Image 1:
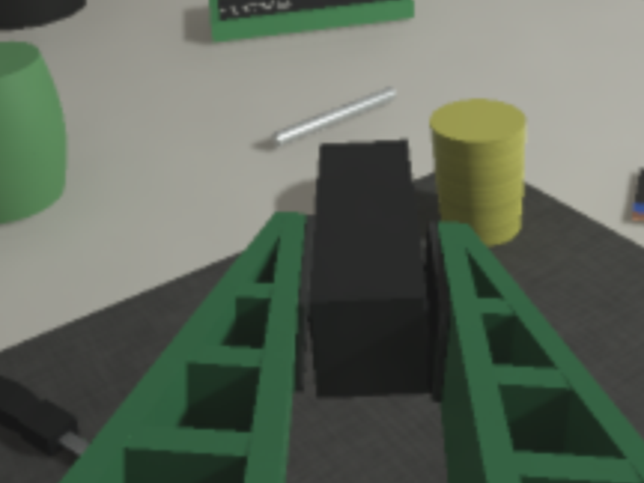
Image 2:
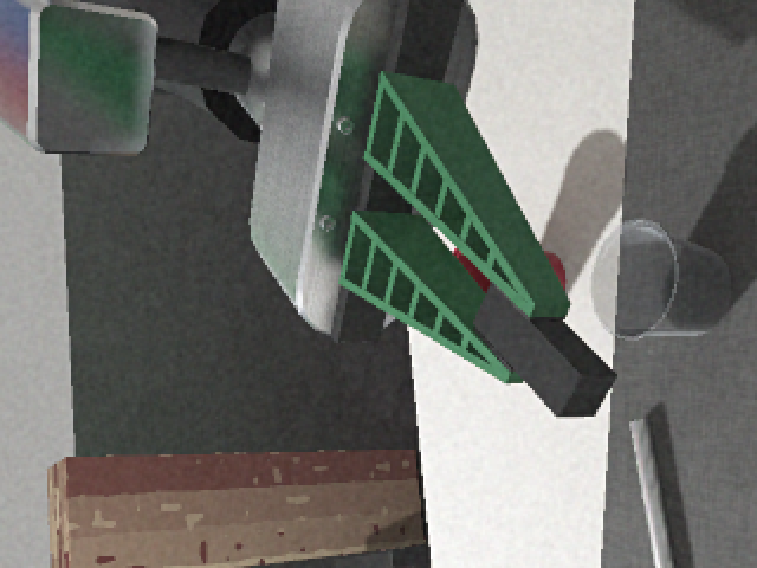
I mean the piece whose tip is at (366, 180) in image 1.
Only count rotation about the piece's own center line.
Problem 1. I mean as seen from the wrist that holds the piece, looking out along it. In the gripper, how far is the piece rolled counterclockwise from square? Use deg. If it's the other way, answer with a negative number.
8

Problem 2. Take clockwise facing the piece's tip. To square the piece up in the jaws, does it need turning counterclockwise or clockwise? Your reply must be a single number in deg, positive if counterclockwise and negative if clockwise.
8
